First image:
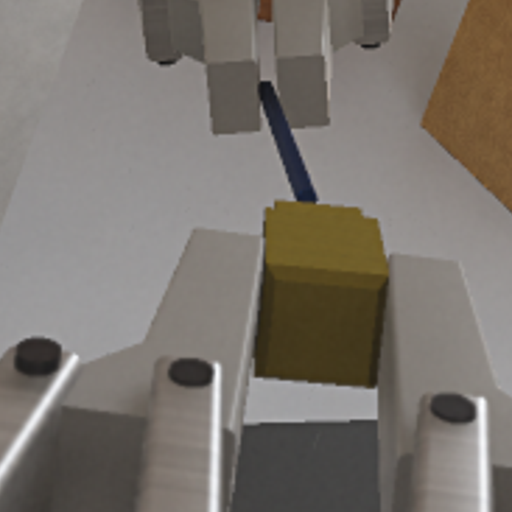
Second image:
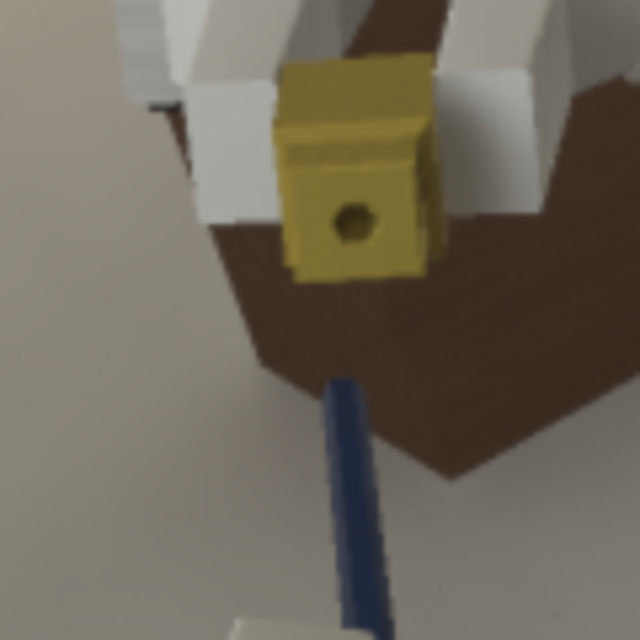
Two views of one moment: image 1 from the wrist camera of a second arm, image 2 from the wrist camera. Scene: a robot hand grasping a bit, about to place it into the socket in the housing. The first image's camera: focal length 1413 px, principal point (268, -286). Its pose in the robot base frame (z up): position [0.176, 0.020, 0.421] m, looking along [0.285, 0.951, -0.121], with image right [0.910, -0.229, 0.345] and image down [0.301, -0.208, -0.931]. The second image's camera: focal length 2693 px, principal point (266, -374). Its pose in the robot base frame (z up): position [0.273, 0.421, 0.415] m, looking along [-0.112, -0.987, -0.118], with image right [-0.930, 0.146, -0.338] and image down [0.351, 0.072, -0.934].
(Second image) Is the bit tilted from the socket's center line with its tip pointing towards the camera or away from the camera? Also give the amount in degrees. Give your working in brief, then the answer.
Tip at (343, 393)
30 mm back along its center line: (366, 614)
If it were straight, that would be at (322, 600)
The difference has a component of 10.3 px away from the camera
At about 12.6 px/mm, that's 10.3 / 12.6 = 0.8 mm
Its tail end leans asin(0.8 / 30) = 2° that way, so its tip points towards the camera
Answer: towards, 2°
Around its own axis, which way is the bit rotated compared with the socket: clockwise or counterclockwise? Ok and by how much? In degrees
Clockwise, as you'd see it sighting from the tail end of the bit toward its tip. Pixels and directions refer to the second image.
clockwise, 1°
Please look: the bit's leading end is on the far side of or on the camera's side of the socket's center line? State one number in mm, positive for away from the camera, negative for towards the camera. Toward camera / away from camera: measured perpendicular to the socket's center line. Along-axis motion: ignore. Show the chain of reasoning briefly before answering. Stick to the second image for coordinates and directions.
The second image: tip at (343, 393), socket at (355, 224)
The first image: tip at (306, 199), socket at (313, 242)
Let g be the gap along the axis, d the offset away from the second image's camera, and s the offset to the right in the second image
s ≈ 0.4 mm
In the second image it looks 13.6 mm out along the axis: 0.42 g + 0.91 d = 13.6
In the first image it looks 6.2 mm out along the axis: 0.42 g - 0.91 d + 0.01 s = 6.2
Solving: g = 23.6 mm, d = 4.1 mm
Answer: 4.1
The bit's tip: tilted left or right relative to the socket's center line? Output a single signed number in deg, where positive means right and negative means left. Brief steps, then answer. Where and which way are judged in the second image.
Tip at (343, 393)
30 mm back along its center line: (366, 614)
If it were straight, that would be at (322, 600)
The difference has a component of 45.4 px right
At about 14.08 px/mm, that's 45.4 / 14.08 = 3.2 mm
Its tail end leans asin(3.2 / 30) = 6° that way, so its tip points left
Answer: -6
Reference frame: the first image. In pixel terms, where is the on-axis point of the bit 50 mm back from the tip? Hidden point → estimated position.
(269, 99)
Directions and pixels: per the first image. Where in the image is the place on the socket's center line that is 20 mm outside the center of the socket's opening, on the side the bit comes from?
(308, 183)
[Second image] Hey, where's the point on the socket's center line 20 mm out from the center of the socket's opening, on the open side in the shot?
(344, 328)
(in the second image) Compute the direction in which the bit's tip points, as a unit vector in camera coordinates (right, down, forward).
[-0.03, -0.25, 0.97]
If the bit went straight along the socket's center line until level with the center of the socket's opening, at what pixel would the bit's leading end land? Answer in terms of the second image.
(355, 265)
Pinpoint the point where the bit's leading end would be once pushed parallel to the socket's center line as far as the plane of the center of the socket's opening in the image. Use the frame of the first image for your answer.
(313, 271)
